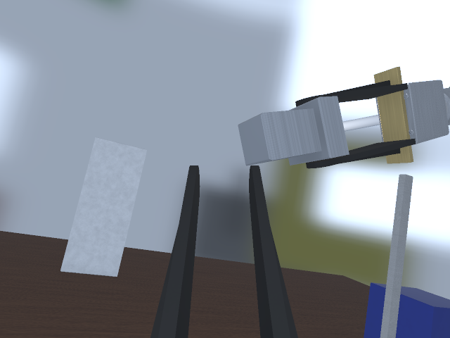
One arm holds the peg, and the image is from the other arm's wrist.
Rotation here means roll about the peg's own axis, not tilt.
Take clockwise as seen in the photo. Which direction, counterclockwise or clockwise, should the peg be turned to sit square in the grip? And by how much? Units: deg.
Clockwise, 4.5°
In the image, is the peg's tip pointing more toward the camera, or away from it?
Toward
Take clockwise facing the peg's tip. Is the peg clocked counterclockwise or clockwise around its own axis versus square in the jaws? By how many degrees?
Counterclockwise, 4.5°
